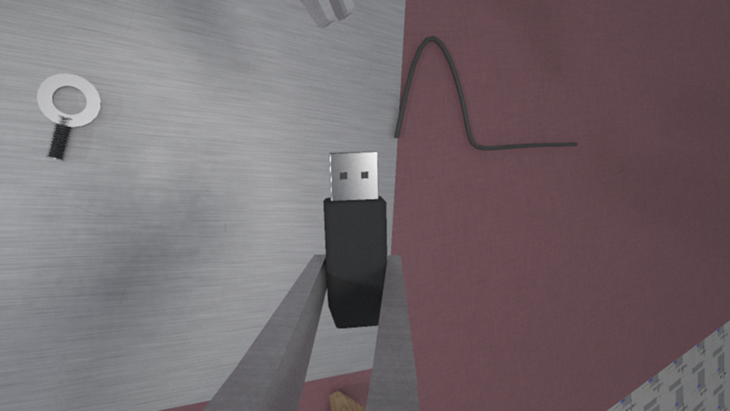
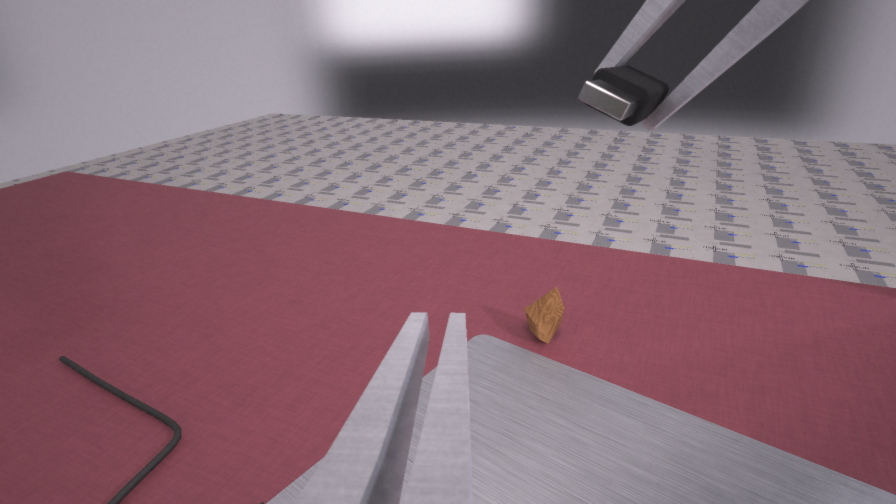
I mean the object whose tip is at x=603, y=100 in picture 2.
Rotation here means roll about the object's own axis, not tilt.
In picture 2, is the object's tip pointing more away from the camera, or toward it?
Toward
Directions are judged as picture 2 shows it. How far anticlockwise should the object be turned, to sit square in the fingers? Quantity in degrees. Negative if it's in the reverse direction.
-14
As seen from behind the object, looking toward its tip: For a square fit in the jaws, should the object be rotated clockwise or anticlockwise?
Anticlockwise
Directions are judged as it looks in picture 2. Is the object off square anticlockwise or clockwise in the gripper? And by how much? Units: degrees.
Anticlockwise, 14°
